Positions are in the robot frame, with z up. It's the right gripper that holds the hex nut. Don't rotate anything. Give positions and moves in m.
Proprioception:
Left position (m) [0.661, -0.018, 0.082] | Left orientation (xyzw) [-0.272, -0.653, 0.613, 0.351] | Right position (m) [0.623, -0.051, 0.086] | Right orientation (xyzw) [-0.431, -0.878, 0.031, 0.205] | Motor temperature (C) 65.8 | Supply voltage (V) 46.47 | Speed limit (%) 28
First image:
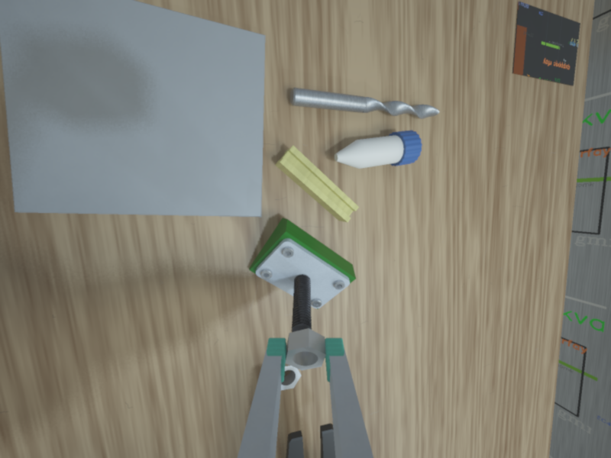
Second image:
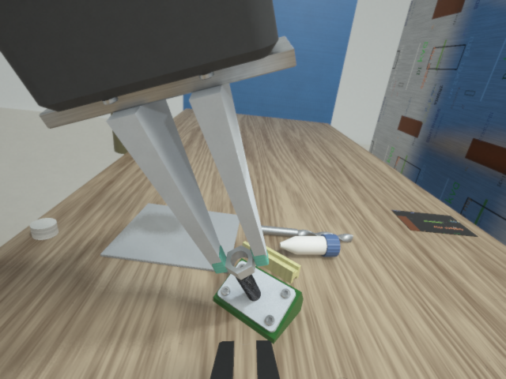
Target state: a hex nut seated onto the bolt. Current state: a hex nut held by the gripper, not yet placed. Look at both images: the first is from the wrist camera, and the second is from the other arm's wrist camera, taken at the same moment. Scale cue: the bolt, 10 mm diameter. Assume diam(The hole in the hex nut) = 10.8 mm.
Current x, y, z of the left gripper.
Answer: [0.661, -0.018, 0.082]
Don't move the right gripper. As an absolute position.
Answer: [0.623, -0.051, 0.086]
